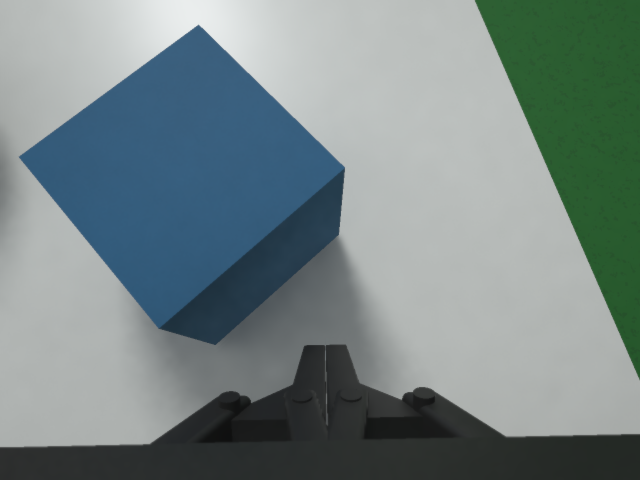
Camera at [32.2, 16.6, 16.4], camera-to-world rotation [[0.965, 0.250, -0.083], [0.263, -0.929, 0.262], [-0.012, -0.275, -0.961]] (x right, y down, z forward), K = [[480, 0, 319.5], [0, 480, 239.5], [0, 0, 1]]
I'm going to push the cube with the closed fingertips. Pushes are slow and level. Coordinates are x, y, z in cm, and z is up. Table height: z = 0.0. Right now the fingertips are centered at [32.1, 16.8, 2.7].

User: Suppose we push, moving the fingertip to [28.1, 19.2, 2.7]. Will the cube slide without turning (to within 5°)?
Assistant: No

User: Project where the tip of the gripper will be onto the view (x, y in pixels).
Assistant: [214, 251]

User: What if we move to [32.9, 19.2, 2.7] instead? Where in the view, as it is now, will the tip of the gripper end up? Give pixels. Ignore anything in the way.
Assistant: [373, 293]

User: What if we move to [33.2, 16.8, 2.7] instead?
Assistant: [363, 380]

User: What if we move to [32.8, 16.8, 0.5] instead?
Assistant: [345, 375]
